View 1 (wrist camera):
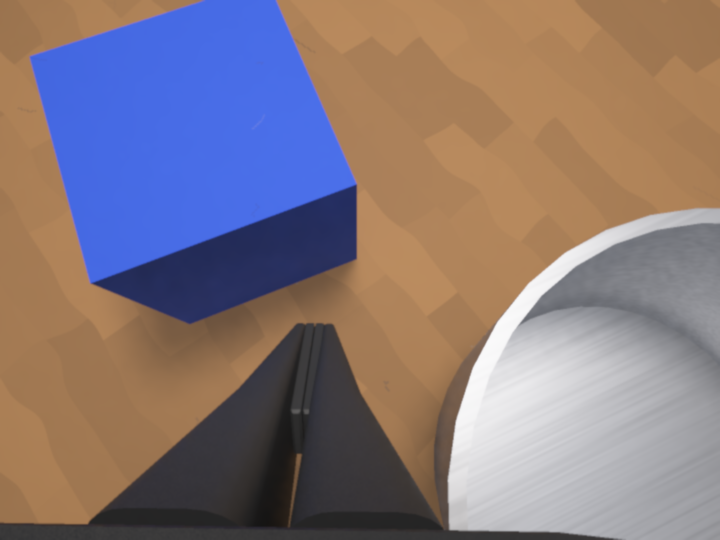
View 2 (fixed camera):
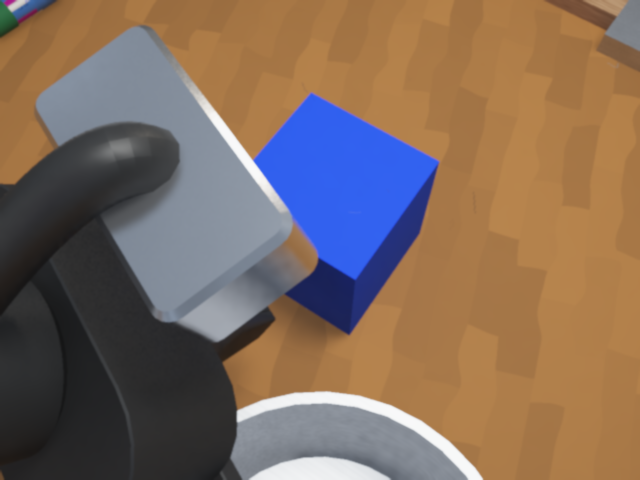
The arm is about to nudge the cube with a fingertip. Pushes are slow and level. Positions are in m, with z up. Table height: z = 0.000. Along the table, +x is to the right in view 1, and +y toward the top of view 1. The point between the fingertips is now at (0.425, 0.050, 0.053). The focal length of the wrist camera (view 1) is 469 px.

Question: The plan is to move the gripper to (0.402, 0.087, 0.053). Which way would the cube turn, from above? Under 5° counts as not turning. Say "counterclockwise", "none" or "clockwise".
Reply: none

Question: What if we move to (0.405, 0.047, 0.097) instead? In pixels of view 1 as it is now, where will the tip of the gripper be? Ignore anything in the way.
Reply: (141, 331)

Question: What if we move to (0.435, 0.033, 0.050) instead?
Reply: (355, 418)

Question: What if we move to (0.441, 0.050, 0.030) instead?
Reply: (378, 350)
